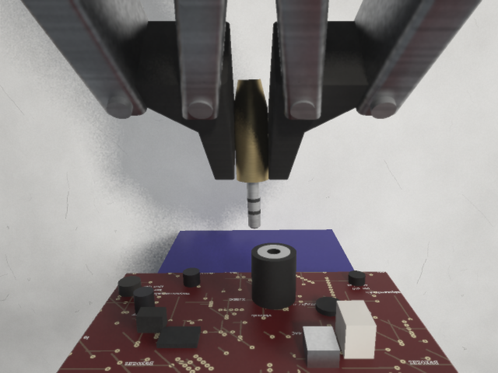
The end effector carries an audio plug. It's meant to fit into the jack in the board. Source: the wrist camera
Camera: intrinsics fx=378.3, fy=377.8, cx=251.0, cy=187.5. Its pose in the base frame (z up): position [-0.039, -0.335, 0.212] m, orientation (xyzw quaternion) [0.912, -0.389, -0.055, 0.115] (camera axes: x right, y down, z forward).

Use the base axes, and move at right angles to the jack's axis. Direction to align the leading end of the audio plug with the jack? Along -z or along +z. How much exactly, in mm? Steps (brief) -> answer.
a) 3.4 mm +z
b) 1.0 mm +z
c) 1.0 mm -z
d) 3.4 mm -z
Move right ≈ 5.4 mm, along [0.70, -0.71, 0.02]
Move to the far side ≈ 3.5 mm, along [0.02, -0.02, -1.00]
z: 5.4 × 0.02 + 3.5 × -1.0 = -3.4 mm
Final answer: d
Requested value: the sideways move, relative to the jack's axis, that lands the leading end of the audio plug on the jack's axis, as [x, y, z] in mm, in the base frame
[3.9, -3.9, -3.4]
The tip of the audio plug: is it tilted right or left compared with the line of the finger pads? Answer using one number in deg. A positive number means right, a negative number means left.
2
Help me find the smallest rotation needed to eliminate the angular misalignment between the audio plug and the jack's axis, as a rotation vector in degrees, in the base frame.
[-1, 1, -1]
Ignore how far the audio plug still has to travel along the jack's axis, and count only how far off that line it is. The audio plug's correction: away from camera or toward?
Away from the camera.
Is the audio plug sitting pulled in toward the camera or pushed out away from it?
Pulled in toward the camera, 3.5 mm.
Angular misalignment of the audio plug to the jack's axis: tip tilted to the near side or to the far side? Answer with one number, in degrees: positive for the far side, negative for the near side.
1
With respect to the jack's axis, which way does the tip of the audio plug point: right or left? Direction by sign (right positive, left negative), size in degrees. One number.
1
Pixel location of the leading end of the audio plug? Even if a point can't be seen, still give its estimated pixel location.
[254, 227]
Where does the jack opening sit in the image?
[273, 251]
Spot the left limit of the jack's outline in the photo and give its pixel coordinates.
[267, 251]
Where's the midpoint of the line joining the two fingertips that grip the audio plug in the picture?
[251, 150]
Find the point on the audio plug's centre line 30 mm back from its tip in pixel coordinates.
[250, 118]
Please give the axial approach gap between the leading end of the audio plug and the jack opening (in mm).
9.0 mm
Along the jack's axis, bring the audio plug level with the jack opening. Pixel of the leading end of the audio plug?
[255, 256]
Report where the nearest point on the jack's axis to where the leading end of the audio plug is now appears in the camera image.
[273, 222]
